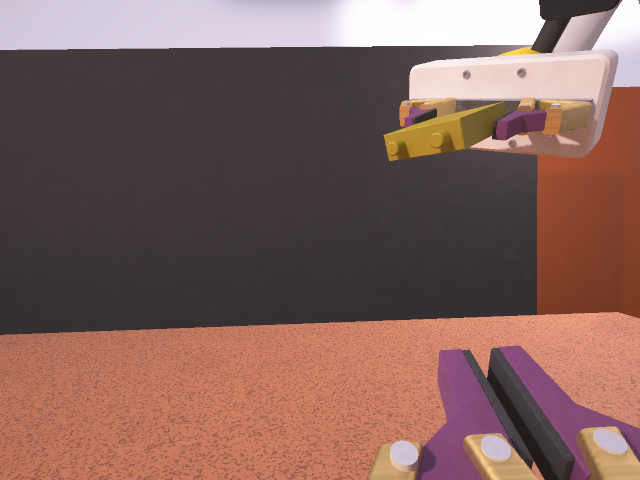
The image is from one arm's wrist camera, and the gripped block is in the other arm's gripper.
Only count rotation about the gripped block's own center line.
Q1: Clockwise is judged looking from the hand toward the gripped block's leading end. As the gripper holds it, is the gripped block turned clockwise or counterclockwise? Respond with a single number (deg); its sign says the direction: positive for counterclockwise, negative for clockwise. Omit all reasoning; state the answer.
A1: -14
